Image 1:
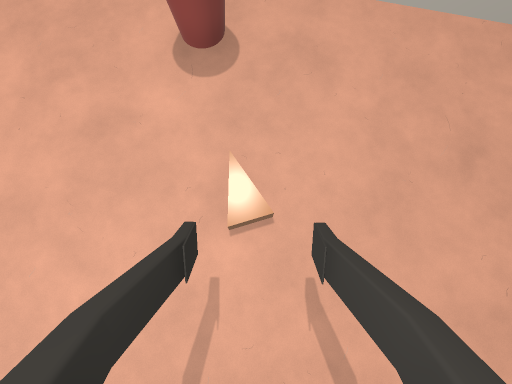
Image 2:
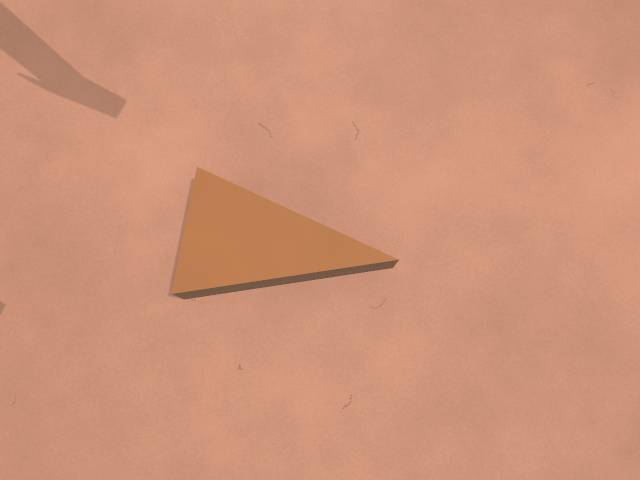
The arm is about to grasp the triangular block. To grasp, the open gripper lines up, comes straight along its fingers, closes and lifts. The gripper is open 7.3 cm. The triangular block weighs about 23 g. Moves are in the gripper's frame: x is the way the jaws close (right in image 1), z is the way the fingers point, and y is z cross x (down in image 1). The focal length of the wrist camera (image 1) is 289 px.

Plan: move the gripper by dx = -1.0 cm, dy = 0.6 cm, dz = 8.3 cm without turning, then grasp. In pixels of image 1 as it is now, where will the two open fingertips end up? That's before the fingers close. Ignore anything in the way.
(203, 202) and (283, 202)

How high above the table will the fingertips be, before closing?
1.1 cm

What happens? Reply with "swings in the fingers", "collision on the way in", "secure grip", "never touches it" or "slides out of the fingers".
secure grip
